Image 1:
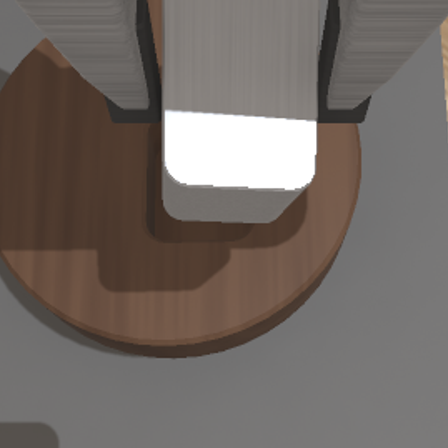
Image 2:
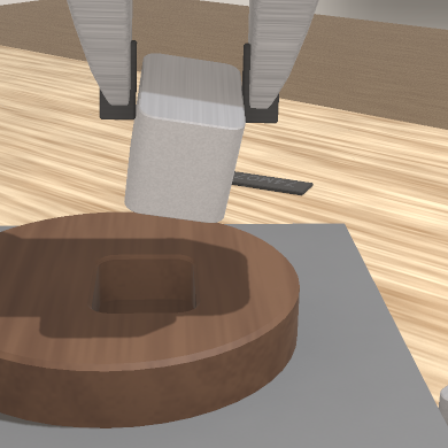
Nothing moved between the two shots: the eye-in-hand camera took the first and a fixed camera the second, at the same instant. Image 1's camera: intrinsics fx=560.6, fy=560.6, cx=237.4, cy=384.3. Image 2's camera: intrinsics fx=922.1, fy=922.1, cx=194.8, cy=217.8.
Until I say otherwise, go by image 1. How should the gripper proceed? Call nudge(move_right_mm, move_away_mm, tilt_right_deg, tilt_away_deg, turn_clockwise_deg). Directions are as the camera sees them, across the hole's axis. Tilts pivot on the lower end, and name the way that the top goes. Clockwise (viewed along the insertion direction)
nudge(-8.5, 15.7, -7, 15, 0)
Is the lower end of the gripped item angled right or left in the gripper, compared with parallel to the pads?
Left
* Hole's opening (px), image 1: (198, 173)
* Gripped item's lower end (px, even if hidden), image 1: (223, 138)
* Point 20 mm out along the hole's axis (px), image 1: (191, 137)
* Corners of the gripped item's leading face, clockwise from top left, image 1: (164, 49), (283, 59), (280, 222), (164, 218)
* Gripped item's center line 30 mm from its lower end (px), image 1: (240, 86)
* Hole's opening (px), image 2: (144, 281)
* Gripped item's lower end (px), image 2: (175, 181)
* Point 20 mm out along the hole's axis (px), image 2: (144, 227)
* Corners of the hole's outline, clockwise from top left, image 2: (98, 256), (192, 255), (197, 310), (89, 311)
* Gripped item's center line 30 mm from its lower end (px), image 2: (190, 97)
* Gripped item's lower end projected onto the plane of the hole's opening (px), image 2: (175, 300)
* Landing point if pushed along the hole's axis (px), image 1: (230, 214)
